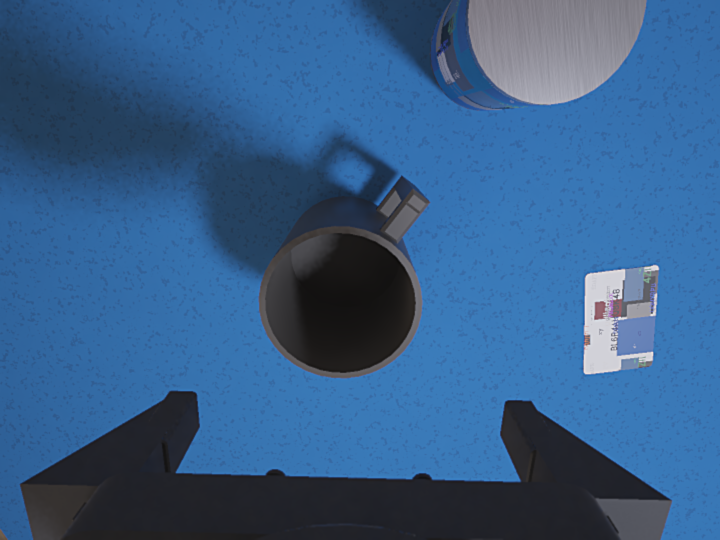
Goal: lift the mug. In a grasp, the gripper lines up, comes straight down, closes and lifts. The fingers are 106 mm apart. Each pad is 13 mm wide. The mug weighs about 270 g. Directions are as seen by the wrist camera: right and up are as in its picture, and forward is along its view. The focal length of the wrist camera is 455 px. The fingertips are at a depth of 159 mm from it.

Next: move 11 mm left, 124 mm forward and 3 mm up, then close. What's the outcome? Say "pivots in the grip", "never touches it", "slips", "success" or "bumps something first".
slips

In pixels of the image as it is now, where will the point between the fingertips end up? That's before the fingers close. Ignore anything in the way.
(337, 346)

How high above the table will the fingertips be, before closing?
69 mm

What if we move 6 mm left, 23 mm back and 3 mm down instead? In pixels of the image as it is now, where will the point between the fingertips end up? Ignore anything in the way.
(330, 449)

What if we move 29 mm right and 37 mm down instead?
(432, 518)
